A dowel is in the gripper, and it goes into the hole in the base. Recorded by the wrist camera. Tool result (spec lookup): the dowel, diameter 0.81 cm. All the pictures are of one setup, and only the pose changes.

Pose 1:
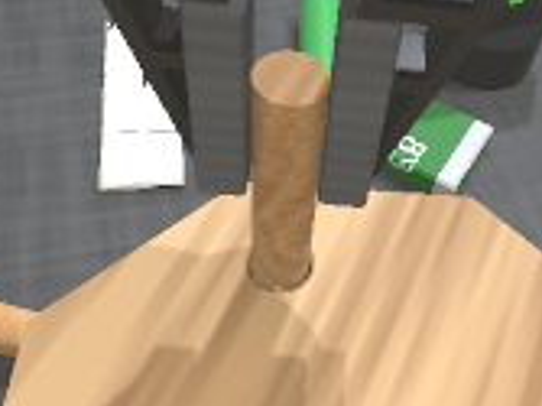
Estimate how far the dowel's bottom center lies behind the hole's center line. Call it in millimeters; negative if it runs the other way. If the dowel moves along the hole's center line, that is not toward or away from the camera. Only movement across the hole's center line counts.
0
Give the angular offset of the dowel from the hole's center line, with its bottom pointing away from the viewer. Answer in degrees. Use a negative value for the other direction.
0
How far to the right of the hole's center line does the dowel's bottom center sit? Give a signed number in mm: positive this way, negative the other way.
0

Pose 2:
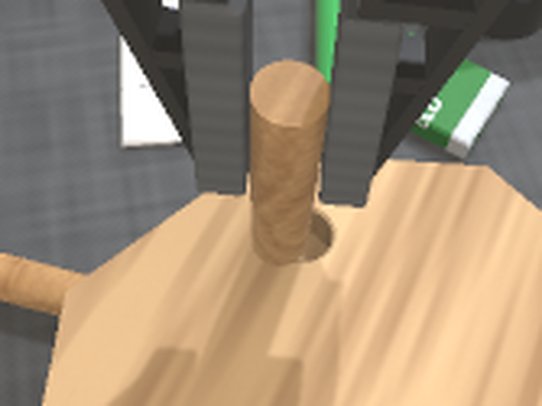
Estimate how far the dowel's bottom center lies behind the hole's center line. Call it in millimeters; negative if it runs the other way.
-3
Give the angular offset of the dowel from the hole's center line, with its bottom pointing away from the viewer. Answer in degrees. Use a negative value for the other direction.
3
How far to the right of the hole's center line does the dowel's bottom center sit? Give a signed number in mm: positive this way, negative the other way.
-3

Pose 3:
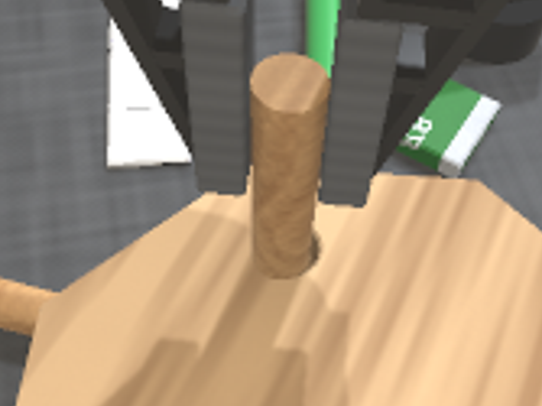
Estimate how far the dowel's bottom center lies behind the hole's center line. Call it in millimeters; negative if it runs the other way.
-1
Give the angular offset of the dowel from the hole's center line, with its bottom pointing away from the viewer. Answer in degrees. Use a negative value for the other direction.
0
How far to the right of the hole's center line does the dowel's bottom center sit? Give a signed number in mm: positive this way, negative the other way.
-1

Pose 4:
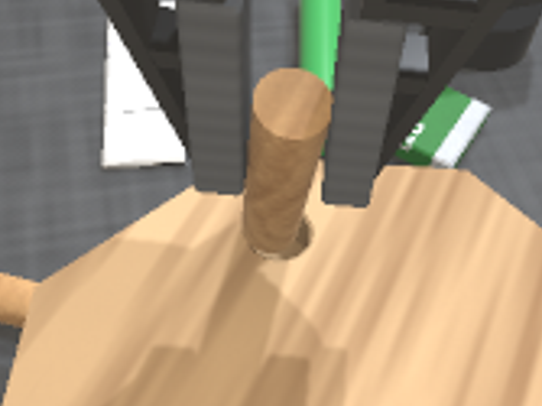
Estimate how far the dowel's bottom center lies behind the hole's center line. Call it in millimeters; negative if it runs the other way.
0
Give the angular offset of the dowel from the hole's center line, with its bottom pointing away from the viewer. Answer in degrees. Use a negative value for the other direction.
14
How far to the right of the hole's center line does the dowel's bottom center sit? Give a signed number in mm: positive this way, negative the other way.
-1

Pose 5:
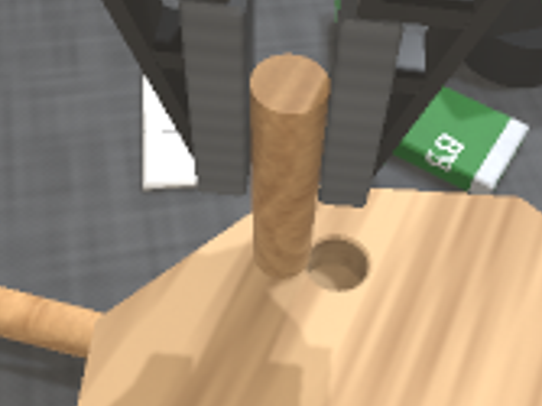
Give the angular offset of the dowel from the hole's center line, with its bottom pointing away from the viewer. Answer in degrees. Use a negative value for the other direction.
3
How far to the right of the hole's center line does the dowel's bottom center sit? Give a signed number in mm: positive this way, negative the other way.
-8

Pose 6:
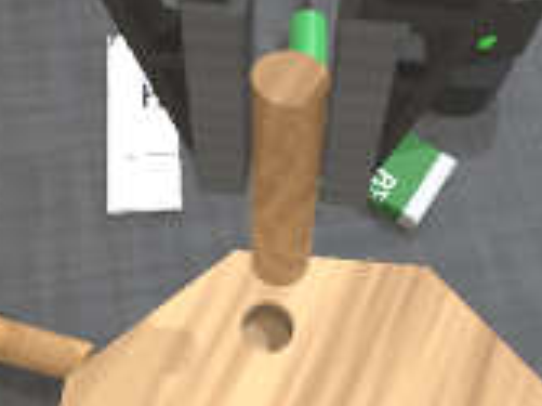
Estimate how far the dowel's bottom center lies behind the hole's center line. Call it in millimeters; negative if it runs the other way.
0
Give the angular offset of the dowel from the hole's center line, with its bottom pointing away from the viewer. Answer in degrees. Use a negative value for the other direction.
-9

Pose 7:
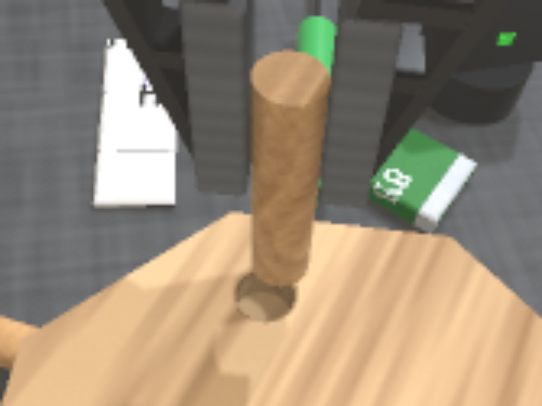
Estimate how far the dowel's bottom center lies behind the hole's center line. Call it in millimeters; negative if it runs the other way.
1
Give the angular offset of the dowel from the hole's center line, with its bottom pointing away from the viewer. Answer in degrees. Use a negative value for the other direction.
0
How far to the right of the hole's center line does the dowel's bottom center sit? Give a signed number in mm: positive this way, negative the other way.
2
